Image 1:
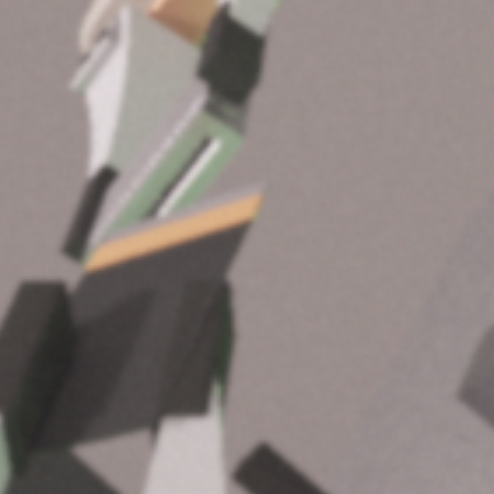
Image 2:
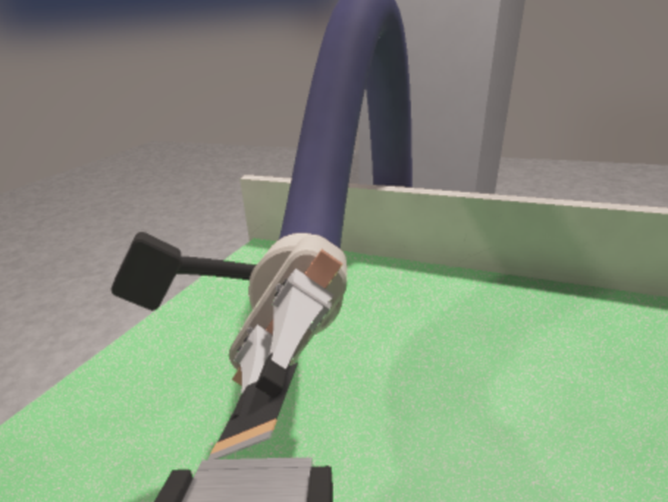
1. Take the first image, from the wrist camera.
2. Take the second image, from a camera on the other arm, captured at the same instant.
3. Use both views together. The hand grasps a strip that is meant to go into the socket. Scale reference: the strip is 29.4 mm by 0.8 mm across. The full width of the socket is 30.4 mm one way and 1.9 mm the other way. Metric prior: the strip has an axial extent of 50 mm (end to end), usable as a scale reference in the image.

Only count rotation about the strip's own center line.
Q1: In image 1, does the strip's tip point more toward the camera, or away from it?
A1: Away
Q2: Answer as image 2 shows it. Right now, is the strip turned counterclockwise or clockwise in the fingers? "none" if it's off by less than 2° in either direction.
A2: Clockwise
